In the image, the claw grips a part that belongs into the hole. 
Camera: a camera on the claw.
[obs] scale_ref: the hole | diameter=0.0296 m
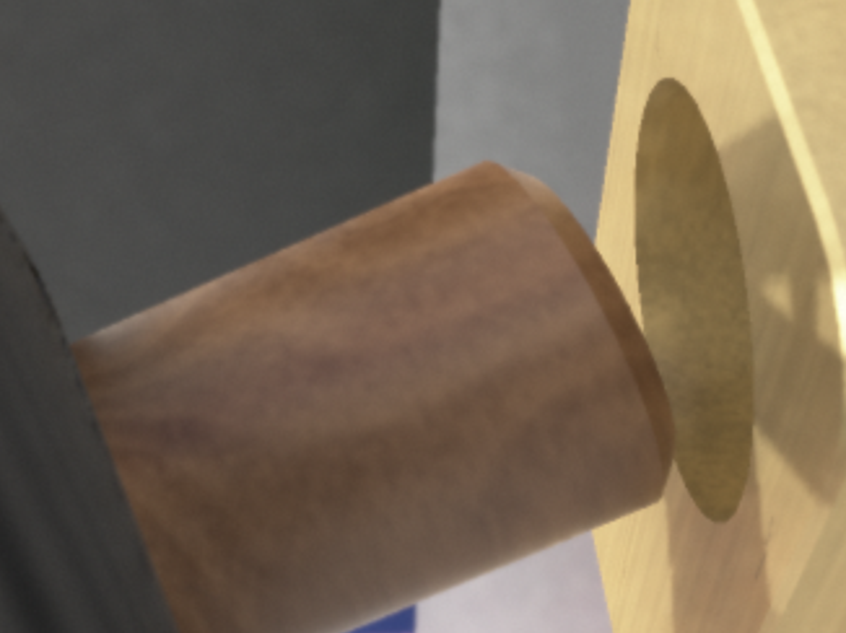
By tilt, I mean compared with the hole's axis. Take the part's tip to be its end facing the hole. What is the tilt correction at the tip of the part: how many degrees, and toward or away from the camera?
4° toward the camera

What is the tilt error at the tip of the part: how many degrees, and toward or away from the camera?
4° away from the camera

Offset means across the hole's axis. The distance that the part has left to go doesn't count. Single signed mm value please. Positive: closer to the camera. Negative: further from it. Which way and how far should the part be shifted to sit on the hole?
-1.2

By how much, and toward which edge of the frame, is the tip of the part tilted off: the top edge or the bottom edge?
19° toward the top edge

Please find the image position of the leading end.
(591, 317)

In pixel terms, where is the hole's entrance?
(685, 297)

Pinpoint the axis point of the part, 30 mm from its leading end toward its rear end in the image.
(179, 494)

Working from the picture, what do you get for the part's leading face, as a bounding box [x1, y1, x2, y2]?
[516, 175, 675, 461]

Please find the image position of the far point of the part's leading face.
(558, 322)

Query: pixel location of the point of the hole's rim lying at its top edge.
(659, 80)

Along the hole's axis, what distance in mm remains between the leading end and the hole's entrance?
6.3 mm

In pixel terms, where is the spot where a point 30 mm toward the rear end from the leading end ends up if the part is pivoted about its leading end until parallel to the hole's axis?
(145, 351)

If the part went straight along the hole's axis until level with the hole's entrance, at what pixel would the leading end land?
(691, 309)
